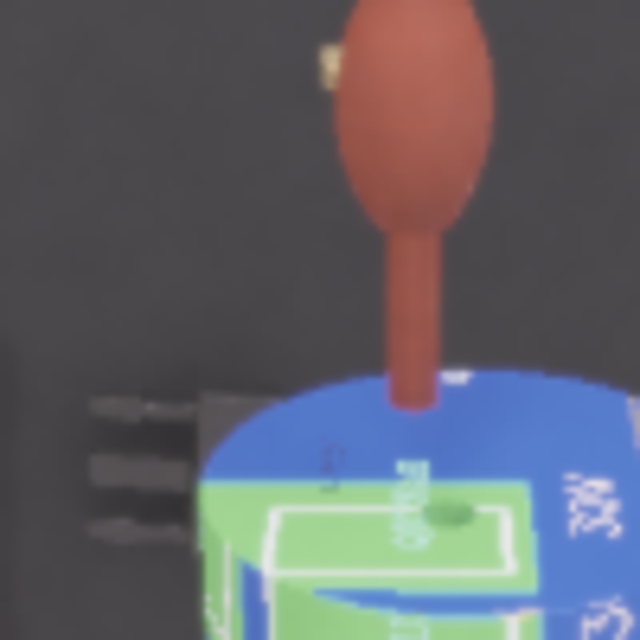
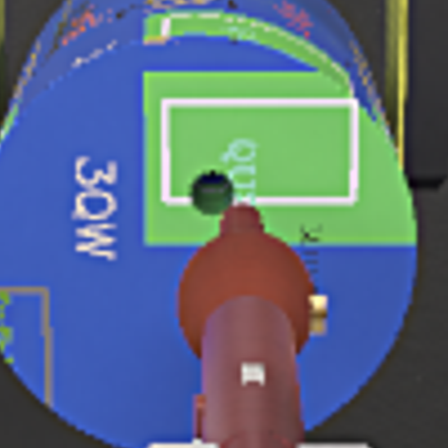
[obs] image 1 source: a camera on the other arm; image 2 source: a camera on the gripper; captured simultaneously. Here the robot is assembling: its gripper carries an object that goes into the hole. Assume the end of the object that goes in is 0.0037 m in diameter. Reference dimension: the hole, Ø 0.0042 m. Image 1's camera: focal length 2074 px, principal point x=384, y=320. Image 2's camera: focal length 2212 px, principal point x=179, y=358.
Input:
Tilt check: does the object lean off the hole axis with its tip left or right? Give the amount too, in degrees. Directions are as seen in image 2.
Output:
0°
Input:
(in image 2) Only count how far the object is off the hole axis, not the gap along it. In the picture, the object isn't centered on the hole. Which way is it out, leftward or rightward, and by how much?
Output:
Rightward, 2.5 mm
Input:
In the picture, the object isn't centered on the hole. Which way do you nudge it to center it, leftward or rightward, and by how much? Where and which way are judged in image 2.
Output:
Leftward, 2.5 mm
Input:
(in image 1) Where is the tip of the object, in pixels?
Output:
x=413, y=401
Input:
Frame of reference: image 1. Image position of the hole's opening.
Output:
x=447, y=514
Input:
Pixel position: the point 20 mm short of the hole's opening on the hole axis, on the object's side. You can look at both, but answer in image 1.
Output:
x=449, y=257
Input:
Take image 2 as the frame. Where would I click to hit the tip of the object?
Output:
x=241, y=222
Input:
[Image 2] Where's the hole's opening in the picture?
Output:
x=212, y=193
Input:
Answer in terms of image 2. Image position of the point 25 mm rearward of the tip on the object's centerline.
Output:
x=246, y=315
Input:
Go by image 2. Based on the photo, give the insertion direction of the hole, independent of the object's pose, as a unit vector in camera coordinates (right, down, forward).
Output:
[0.01, -0.34, 0.94]
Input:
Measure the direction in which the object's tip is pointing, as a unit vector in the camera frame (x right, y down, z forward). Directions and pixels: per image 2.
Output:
[0.01, -0.34, 0.94]
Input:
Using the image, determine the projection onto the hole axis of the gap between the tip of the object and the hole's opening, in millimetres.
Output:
9.0
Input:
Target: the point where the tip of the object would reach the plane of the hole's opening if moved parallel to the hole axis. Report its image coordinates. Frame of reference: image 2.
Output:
x=240, y=194
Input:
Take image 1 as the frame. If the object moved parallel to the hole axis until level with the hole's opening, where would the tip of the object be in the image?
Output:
x=413, y=513
